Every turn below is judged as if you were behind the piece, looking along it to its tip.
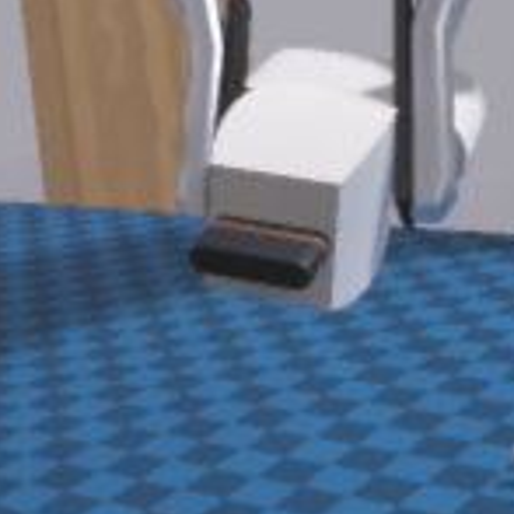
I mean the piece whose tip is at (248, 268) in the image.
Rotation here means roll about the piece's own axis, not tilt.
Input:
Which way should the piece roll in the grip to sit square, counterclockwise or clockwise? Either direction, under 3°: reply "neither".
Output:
Clockwise
